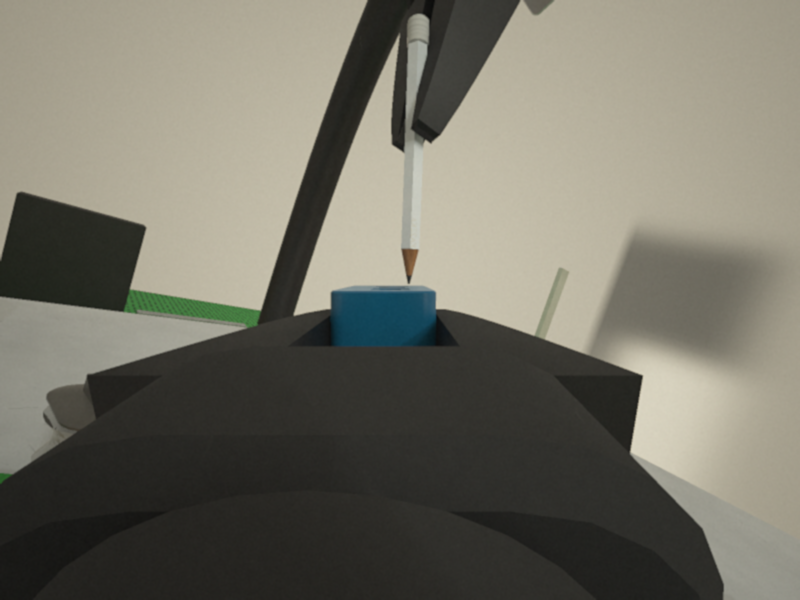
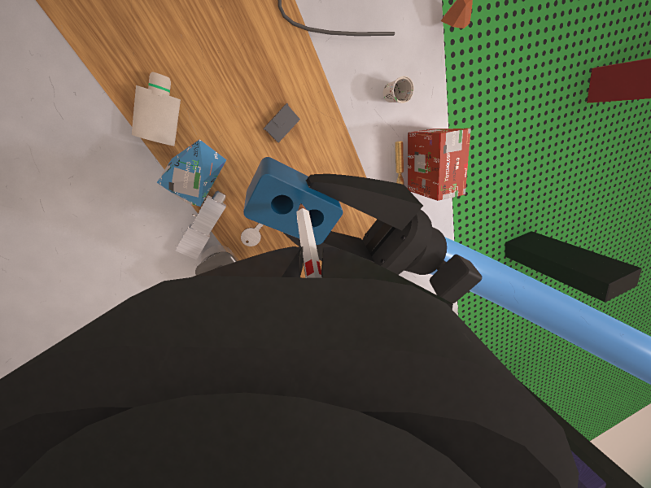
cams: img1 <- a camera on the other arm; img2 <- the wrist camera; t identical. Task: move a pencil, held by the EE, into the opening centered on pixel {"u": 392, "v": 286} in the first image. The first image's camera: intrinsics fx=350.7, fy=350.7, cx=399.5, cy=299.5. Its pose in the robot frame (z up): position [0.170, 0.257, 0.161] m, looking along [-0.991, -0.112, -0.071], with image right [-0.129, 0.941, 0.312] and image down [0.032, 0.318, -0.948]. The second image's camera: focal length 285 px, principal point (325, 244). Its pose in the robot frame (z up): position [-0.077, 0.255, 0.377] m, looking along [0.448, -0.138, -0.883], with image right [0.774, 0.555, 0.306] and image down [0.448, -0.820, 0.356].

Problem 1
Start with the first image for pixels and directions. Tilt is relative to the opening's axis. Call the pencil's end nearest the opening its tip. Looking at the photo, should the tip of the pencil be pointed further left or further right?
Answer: It should be pointed further right.
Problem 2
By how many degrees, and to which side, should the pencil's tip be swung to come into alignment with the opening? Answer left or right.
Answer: 2 degrees, right
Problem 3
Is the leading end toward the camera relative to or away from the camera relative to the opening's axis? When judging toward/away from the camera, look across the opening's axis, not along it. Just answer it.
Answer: toward
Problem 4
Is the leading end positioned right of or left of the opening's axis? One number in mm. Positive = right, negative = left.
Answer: +8.5
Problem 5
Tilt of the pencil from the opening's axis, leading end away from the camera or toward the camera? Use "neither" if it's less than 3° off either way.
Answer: neither
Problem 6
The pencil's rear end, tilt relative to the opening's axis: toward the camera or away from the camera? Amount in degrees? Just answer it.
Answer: away, 1°
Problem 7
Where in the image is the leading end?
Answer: (408, 283)
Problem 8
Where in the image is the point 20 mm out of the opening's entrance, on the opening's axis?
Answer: (392, 249)
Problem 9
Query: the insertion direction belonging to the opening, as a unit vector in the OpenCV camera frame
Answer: [0.00, 1.00, 0.07]
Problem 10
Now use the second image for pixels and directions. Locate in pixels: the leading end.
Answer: (300, 203)
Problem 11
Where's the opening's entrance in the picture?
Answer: (282, 204)
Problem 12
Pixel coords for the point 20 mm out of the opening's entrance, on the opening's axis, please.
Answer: (283, 218)
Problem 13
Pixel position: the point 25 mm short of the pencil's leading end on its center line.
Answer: (303, 219)
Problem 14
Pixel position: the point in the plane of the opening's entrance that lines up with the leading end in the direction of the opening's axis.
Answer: (300, 202)
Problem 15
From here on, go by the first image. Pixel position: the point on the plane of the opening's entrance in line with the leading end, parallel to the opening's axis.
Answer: (408, 287)
